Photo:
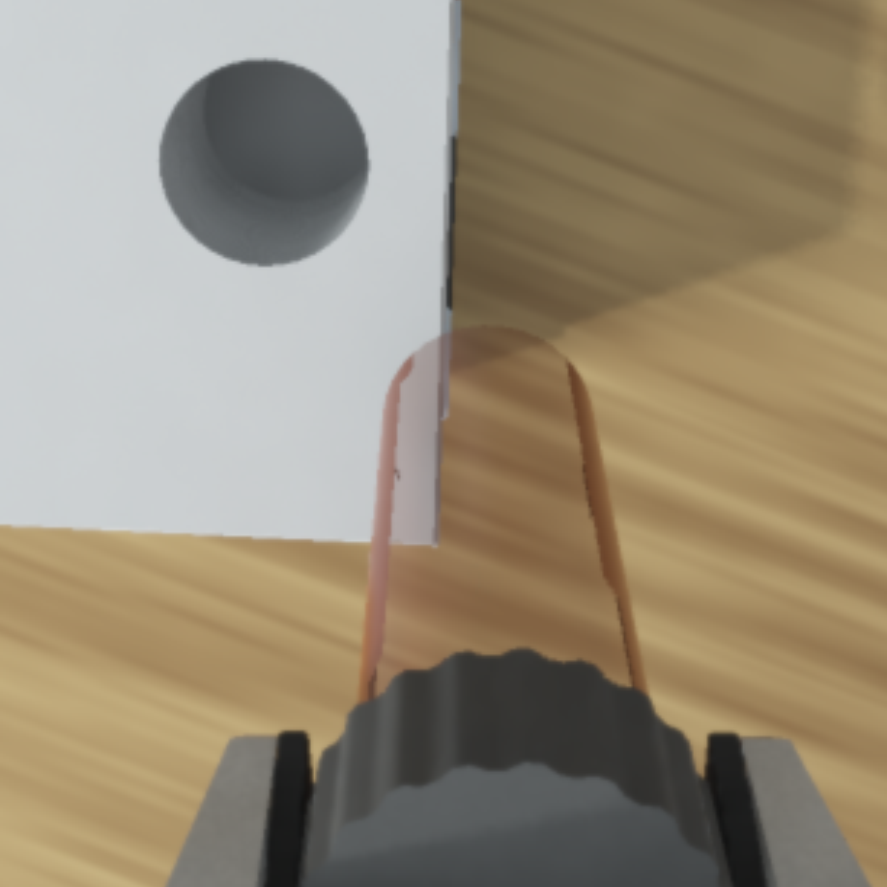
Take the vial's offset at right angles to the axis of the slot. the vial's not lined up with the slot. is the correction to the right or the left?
to the left
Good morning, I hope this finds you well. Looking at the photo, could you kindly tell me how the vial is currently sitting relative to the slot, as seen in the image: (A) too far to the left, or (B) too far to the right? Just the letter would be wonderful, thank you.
B
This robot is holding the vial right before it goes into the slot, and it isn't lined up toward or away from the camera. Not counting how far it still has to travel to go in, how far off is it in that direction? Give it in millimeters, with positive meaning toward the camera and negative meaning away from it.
-22.7 mm
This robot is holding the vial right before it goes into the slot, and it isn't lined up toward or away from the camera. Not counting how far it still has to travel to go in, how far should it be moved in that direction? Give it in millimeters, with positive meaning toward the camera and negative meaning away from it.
+22.7 mm
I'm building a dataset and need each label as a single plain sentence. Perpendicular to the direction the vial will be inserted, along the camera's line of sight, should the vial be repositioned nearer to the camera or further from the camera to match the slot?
It should be repositioned nearer to the camera.
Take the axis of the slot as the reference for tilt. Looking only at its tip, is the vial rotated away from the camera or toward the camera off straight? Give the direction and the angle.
Toward the camera, 5°
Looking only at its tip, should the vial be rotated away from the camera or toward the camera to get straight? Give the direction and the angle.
Away from the camera, 5°
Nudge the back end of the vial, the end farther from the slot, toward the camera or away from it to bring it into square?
Toward the camera
